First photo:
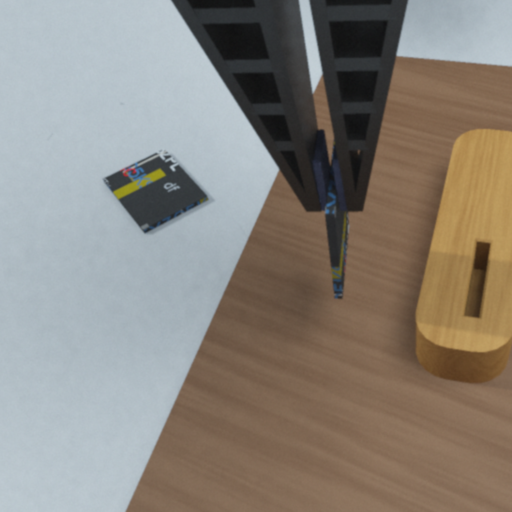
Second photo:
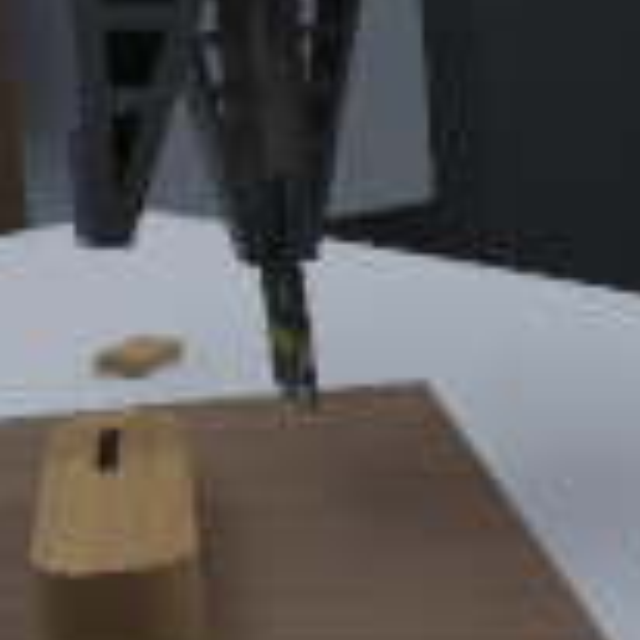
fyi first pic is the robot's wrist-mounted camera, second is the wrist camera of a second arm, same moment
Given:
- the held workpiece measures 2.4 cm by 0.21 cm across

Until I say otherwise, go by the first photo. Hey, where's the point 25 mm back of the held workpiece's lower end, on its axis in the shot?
(336, 195)
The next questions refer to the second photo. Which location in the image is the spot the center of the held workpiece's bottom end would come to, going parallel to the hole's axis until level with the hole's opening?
(298, 422)
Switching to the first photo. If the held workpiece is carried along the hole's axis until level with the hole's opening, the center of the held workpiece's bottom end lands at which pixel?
(343, 273)
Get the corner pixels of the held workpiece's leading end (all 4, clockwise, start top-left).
(341, 226), (349, 226), (342, 299), (334, 299)
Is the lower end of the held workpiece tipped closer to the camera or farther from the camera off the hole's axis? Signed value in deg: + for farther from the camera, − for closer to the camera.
2
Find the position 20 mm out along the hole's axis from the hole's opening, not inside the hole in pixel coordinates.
(484, 224)
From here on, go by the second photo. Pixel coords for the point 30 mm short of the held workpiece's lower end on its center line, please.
(276, 237)
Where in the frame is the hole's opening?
(108, 447)
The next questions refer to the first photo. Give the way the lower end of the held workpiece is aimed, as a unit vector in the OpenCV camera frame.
[-0.01, 0.55, 0.84]
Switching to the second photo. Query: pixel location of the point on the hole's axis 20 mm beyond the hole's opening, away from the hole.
(97, 341)
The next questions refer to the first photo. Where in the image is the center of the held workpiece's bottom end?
(342, 261)
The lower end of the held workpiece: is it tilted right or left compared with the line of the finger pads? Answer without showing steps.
Left
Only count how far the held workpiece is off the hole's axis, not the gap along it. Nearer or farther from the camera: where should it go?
nearer
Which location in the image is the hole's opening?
(478, 276)
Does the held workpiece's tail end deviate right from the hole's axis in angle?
Yes
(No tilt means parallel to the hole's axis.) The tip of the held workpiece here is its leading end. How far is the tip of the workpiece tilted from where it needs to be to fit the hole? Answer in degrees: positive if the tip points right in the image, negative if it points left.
-3°
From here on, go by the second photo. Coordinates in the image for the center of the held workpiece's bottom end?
(296, 397)
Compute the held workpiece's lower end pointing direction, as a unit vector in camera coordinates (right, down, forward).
[0.15, 0.95, 0.28]
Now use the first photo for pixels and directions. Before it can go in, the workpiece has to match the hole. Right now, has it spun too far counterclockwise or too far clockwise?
counterclockwise
